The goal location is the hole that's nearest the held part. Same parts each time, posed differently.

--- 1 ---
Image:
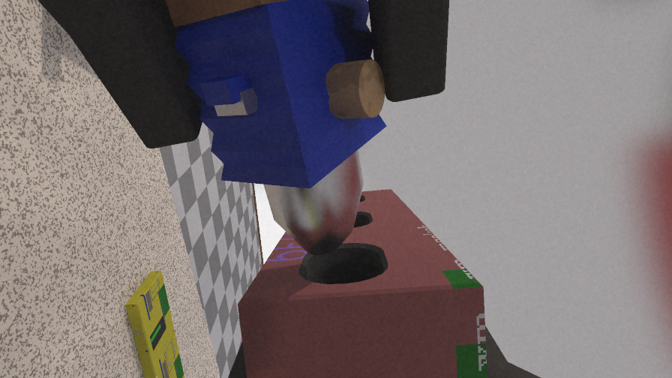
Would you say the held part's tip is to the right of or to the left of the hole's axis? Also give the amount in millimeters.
left, 2 mm

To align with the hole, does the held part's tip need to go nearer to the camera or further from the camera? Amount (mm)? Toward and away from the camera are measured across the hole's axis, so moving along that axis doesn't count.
further, 2 mm

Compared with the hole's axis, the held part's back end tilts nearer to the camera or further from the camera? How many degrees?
nearer, 18°

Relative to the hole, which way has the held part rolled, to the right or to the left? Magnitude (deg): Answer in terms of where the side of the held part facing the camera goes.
left, 32°

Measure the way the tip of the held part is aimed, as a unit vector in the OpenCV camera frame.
[0.19, 0.89, 0.41]

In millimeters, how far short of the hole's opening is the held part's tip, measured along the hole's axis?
6 mm

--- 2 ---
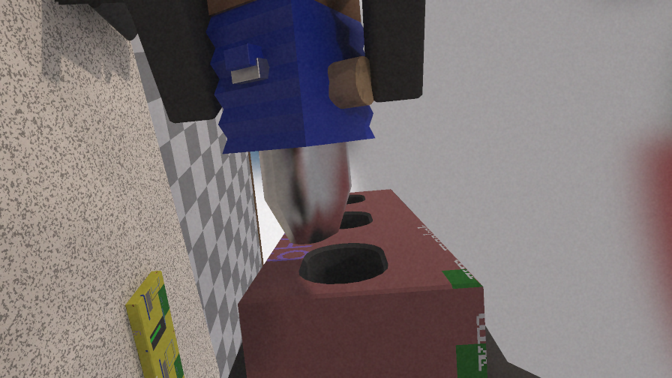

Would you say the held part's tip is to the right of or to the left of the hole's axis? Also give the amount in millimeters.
left, 5 mm

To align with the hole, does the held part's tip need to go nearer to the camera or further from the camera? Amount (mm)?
further, 1 mm

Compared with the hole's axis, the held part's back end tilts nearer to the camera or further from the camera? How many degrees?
nearer, 1°

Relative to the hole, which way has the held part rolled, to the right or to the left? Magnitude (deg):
left, 28°

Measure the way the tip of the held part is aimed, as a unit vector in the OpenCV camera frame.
[0.10, 0.99, 0.13]

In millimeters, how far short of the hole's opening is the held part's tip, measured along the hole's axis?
6 mm

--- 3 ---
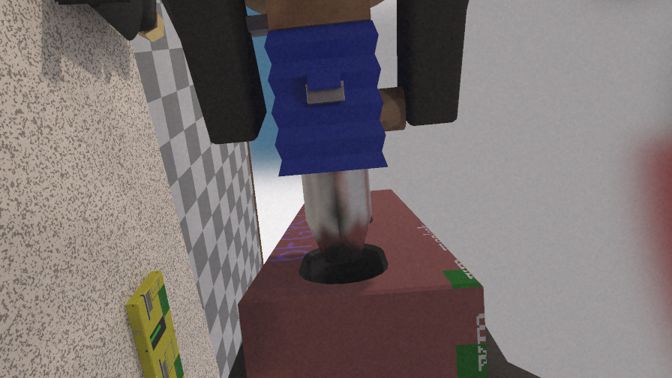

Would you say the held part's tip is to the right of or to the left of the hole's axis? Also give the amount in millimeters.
0 mm

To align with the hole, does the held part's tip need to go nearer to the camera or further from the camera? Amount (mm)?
0 mm

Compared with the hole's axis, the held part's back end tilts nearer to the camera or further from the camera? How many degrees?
0°

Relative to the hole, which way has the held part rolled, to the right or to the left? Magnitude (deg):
0°

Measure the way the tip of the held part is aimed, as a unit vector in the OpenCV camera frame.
[0.09, 0.99, 0.12]

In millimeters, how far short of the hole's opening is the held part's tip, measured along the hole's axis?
1 mm

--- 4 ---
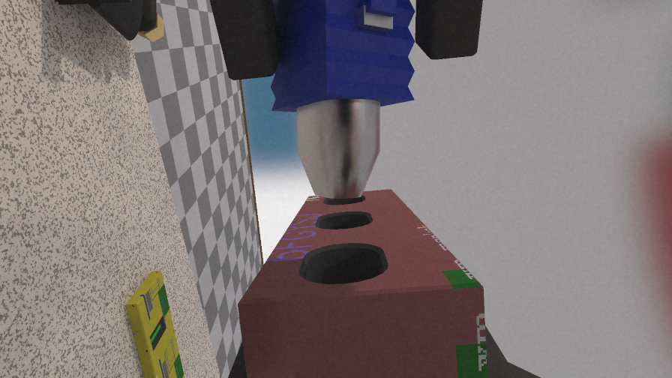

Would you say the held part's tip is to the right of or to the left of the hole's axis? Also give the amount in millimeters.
0 mm

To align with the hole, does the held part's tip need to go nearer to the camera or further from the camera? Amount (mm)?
nearer, 2 mm

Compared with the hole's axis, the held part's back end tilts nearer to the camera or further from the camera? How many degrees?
further, 2°

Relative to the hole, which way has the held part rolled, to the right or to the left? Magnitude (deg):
right, 31°

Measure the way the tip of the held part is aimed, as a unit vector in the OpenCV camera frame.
[0.01, 1.00, 0.09]

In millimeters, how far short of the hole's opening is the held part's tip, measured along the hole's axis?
13 mm

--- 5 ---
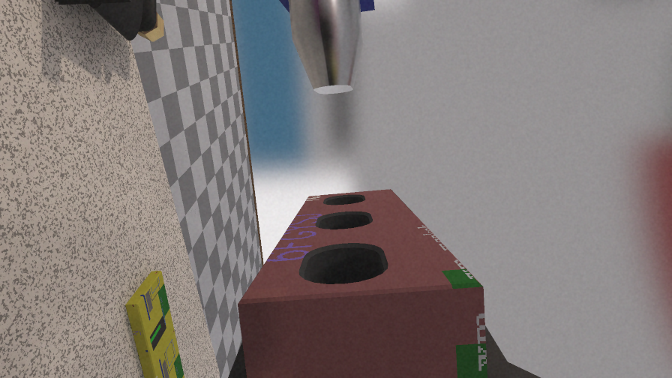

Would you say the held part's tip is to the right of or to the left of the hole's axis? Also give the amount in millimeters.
right, 1 mm

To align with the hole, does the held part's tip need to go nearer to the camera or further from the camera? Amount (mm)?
nearer, 2 mm

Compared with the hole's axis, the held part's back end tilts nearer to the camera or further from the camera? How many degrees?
0°

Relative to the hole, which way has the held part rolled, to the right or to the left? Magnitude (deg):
left, 6°

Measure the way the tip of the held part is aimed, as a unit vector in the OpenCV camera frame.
[0.09, 0.99, 0.12]

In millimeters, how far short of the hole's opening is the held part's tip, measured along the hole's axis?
33 mm

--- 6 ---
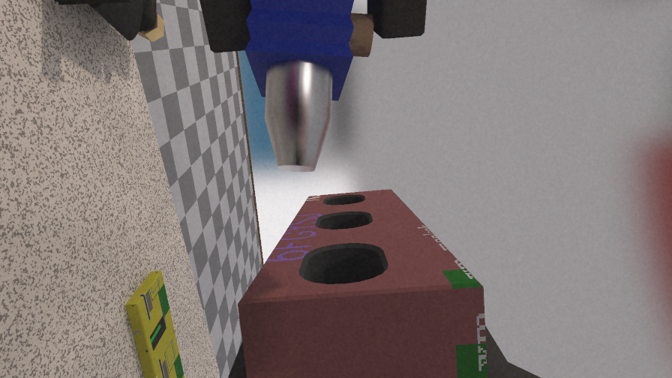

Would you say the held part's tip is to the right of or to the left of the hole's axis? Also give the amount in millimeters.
left, 7 mm

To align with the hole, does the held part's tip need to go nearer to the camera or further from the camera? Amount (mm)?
nearer, 1 mm

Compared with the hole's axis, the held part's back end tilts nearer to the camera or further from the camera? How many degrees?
further, 10°

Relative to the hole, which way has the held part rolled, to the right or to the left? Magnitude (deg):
right, 7°

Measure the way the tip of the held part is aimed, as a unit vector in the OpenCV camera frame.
[-0.03, 1.00, -0.06]

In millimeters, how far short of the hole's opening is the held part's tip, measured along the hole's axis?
19 mm

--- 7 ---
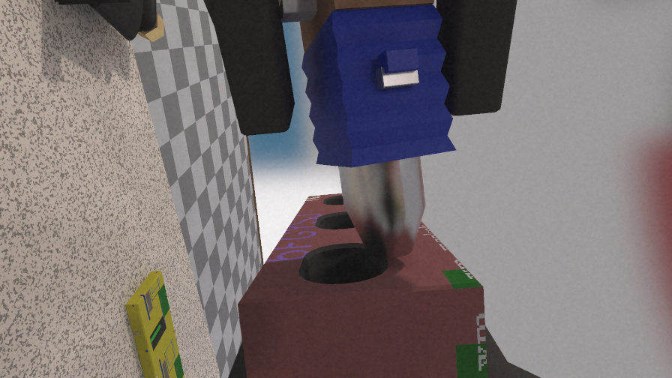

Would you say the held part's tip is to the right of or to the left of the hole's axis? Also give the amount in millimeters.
right, 9 mm

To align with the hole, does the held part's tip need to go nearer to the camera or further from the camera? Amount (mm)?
further, 2 mm

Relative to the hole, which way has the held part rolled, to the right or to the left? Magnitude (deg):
right, 17°

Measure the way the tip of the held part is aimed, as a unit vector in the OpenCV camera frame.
[0.14, 0.98, 0.12]

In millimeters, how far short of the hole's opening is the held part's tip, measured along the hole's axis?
2 mm

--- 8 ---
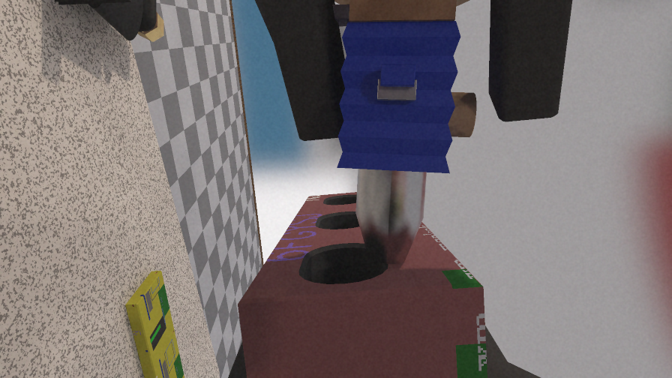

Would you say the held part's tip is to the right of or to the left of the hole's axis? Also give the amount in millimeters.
right, 9 mm

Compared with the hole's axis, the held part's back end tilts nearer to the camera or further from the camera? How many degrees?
0°

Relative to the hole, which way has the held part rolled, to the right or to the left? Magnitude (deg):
left, 7°

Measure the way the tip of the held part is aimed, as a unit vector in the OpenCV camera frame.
[-0.04, 0.99, 0.13]

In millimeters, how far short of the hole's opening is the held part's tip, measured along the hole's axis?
1 mm
